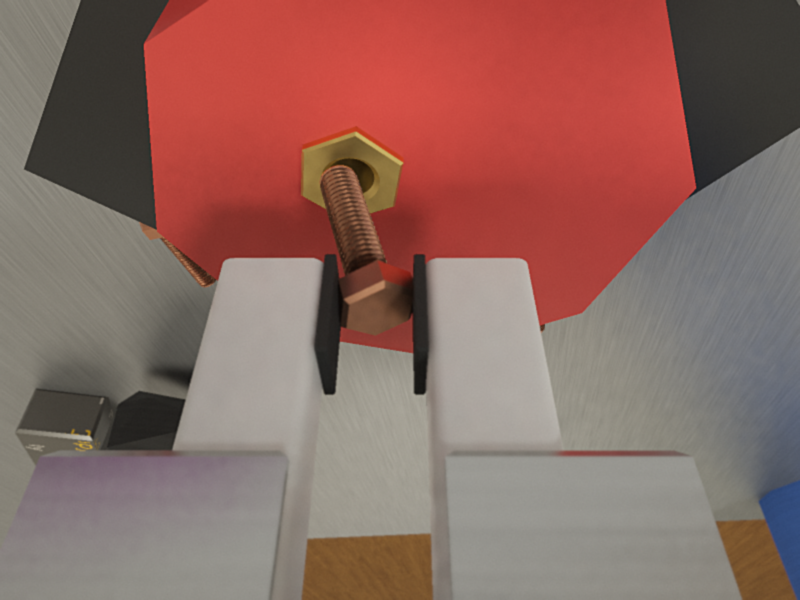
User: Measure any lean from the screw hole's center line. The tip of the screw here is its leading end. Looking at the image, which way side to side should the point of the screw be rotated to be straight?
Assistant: Right

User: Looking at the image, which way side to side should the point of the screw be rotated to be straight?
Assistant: Right

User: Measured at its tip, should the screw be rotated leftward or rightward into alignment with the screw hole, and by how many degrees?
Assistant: Rightward, 15°

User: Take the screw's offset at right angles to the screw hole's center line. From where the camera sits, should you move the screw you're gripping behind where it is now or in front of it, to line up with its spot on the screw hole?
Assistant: Behind

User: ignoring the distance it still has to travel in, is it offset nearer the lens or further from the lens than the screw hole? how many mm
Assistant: nearer the lens, 1.7 mm

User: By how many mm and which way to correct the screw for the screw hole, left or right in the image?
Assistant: 2.0 mm right

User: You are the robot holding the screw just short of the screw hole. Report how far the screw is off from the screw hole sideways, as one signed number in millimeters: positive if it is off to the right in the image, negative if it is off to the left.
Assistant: -2.0 mm

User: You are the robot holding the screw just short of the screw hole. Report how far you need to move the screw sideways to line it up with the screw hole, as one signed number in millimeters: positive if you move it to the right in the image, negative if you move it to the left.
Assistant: +2.0 mm

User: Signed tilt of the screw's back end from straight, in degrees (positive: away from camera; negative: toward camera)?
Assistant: -3°

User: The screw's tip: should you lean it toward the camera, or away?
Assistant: toward

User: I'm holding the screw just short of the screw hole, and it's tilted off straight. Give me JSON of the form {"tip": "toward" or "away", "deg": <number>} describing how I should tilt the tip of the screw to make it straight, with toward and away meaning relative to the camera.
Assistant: {"tip": "toward", "deg": 3}
